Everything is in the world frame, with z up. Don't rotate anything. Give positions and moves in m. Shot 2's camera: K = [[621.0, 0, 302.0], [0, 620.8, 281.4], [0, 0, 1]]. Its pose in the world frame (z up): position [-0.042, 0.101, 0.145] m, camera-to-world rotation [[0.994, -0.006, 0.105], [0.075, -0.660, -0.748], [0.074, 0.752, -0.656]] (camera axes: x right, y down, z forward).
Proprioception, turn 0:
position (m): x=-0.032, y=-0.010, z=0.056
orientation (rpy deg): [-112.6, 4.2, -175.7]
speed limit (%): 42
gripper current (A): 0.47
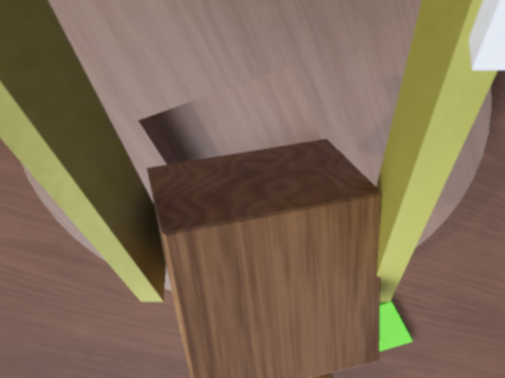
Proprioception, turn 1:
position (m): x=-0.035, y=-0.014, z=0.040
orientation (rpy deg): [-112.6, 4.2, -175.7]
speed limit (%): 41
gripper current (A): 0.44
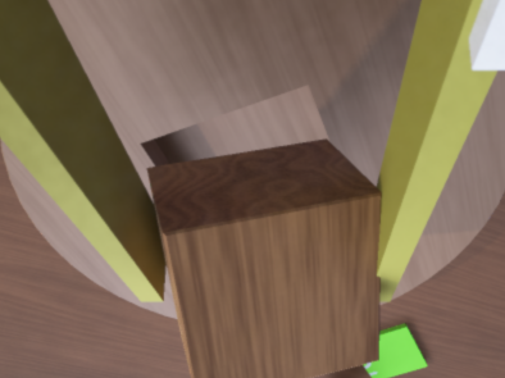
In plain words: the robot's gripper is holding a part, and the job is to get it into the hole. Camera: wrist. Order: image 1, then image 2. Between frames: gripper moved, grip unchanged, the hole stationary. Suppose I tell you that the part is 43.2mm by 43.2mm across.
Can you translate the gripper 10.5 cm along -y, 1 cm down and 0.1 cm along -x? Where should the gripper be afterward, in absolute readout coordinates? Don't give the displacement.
x=-0.036, y=-0.119, z=0.030
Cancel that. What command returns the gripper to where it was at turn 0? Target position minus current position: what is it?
x=0.003, y=0.004, z=0.016
